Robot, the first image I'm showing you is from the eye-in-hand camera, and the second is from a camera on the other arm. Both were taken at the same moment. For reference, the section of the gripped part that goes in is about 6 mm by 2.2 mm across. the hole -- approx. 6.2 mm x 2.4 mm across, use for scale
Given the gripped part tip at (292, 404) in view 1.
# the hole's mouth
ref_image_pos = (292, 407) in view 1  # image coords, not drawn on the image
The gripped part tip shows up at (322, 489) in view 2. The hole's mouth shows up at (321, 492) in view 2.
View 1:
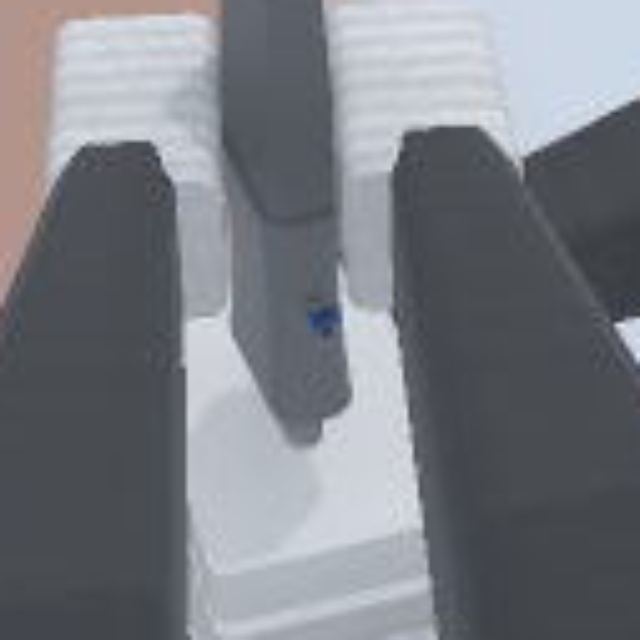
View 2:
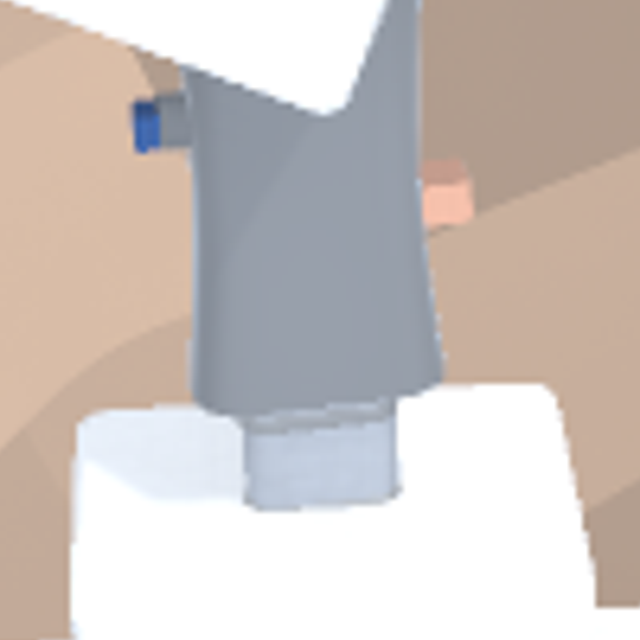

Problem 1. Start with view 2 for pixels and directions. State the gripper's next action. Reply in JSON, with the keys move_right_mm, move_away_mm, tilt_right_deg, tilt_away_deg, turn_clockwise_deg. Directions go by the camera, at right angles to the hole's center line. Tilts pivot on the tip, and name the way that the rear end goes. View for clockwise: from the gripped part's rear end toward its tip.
{"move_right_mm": -0.1, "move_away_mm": 0.0, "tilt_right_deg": 0, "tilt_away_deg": 0, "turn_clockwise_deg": 6}
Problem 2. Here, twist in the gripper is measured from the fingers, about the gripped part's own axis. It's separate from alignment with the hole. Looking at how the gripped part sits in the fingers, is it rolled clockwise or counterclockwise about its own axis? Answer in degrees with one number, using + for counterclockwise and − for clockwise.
20
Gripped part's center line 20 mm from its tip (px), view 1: (282, 205)
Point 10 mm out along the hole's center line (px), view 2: (308, 265)
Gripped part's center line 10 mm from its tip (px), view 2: (310, 260)
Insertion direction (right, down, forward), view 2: [0.09, 0.84, 0.54]
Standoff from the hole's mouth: 0.2 mm
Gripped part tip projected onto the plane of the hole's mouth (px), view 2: (323, 492)
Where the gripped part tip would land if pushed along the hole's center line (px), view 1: (292, 406)
